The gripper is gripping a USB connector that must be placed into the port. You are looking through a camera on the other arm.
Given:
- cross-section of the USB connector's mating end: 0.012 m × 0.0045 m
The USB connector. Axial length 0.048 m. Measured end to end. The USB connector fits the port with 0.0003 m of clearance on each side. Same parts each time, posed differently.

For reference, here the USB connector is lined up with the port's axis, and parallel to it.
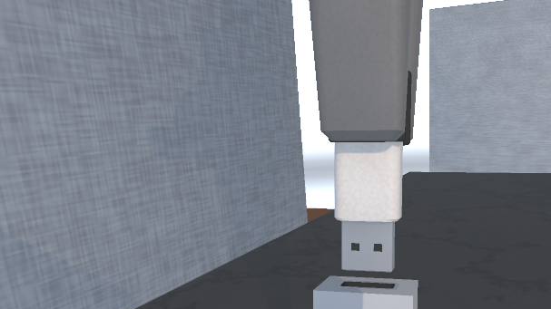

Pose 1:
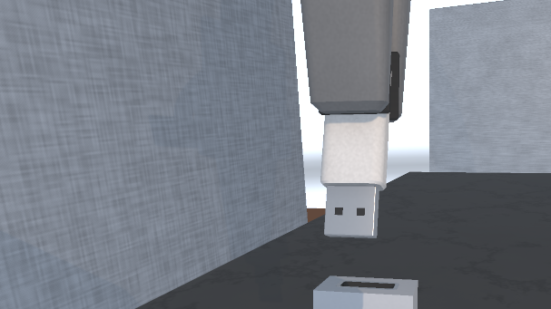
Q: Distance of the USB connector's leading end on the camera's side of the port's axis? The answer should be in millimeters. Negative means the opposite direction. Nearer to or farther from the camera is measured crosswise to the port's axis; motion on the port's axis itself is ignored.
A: -0.8

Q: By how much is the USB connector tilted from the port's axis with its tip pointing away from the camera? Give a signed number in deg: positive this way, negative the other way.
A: -14

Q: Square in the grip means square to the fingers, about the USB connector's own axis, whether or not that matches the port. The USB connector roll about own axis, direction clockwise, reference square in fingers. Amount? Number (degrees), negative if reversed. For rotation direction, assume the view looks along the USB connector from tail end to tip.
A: 0

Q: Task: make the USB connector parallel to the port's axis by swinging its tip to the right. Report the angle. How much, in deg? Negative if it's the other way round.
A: 3

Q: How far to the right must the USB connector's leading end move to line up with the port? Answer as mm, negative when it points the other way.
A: 4.2
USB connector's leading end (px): (350, 236)
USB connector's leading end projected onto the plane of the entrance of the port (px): (350, 284)

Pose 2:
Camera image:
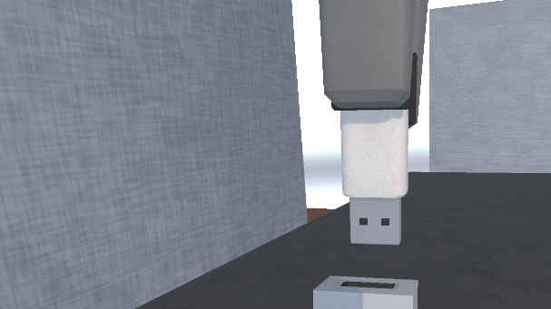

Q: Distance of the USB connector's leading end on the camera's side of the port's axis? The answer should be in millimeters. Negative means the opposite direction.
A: -4.9

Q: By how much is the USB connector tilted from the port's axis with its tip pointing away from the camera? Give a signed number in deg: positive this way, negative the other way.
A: 7

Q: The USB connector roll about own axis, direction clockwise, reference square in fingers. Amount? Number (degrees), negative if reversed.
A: 0

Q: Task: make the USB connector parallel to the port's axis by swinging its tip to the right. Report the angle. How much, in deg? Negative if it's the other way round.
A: -1

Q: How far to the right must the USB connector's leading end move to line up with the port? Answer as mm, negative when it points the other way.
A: -1.9
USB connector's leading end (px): (376, 242)
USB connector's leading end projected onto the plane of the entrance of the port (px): (375, 280)

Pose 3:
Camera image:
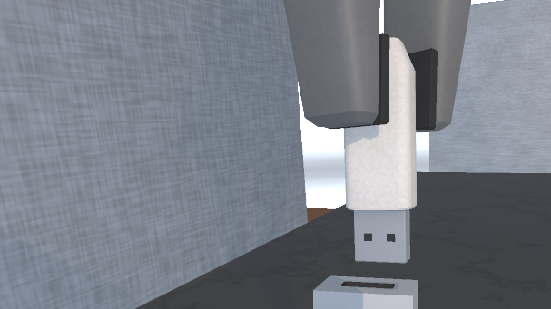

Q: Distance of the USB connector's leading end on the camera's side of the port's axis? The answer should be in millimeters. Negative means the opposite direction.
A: 3.6

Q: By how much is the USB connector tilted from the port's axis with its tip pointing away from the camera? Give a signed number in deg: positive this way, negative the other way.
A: 0

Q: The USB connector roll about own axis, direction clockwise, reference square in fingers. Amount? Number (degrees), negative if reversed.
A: -27

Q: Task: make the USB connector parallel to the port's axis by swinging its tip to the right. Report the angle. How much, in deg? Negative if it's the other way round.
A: -2

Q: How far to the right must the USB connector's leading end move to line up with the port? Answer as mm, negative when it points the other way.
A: -3.4
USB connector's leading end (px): (382, 260)
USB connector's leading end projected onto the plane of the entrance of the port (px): (382, 288)

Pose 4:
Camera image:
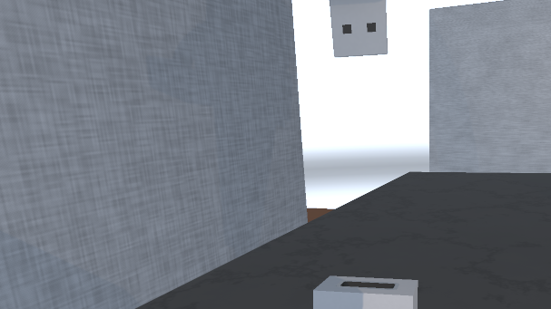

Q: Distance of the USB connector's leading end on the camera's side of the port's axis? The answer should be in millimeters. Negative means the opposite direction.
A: -0.4

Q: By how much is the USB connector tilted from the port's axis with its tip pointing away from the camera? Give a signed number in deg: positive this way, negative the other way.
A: 19

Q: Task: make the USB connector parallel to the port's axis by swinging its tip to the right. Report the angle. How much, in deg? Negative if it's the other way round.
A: -4

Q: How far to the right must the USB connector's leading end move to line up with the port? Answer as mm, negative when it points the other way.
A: 1.9
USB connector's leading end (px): (361, 55)
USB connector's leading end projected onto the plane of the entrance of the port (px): (359, 284)

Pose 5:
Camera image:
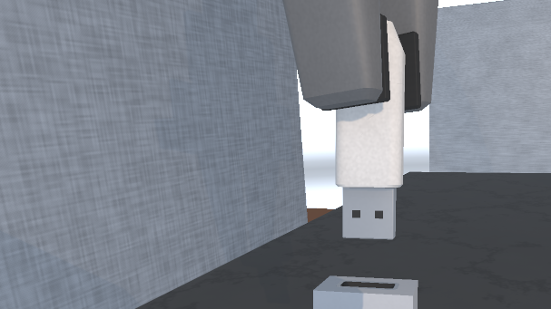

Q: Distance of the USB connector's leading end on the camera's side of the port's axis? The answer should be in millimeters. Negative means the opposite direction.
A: 0.0

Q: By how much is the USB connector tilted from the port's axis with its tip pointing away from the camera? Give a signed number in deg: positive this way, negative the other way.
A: 0

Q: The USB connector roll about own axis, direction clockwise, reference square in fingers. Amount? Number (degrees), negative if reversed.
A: -22

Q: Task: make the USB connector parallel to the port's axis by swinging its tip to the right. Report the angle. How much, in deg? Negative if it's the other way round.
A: 0

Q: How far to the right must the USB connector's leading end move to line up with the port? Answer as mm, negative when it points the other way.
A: -0.2
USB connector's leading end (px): (369, 237)
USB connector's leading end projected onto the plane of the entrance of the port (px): (368, 285)

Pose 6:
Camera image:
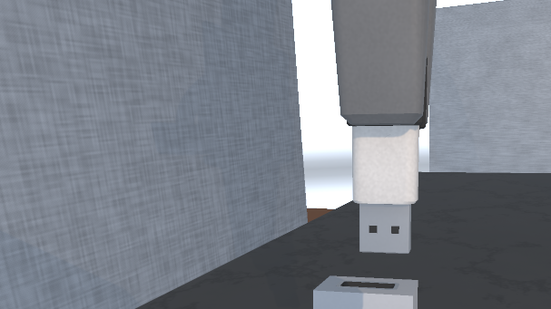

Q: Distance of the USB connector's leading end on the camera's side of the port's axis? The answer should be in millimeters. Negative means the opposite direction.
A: -3.1

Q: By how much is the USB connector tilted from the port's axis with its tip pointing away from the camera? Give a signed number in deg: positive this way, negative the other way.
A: 1

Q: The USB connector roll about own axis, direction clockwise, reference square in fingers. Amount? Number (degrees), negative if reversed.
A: 0

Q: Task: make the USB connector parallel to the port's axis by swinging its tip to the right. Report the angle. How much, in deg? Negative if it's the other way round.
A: 0

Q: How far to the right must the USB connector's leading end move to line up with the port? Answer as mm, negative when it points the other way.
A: -4.0
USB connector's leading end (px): (385, 251)
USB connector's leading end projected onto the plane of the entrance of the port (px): (384, 282)
